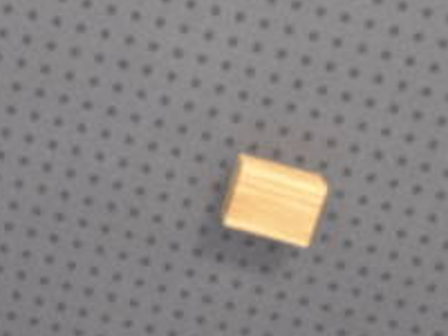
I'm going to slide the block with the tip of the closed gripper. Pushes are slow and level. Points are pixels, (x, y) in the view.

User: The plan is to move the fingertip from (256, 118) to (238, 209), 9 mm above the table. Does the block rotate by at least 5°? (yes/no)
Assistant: yes
